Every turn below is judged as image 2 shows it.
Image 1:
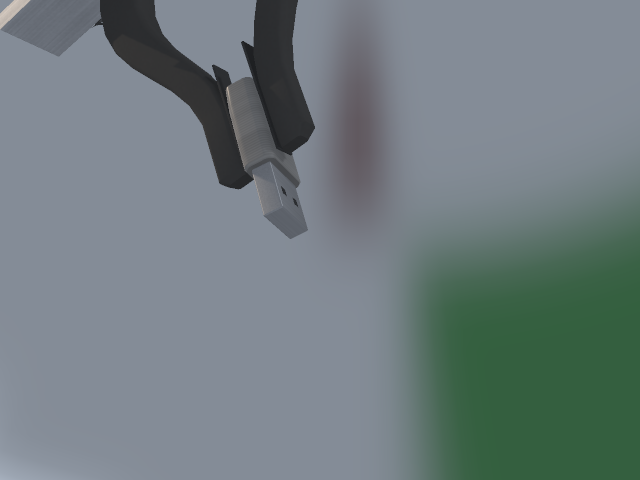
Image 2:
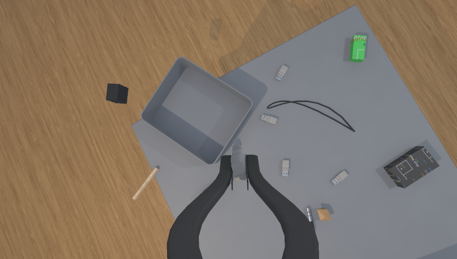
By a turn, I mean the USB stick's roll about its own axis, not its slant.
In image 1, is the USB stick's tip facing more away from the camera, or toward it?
Toward
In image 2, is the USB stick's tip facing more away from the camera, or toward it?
Away
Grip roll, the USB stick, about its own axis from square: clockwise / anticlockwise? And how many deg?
Anticlockwise, 13°
